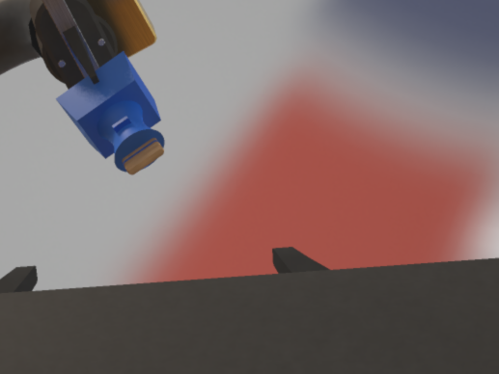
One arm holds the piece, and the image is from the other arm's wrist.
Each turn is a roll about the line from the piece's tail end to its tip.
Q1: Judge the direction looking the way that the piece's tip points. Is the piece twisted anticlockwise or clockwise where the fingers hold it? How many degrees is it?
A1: Clockwise, 6°

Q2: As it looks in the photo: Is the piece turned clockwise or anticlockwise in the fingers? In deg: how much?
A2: Anticlockwise, 6°

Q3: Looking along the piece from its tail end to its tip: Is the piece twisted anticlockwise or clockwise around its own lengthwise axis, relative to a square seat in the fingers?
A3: Clockwise
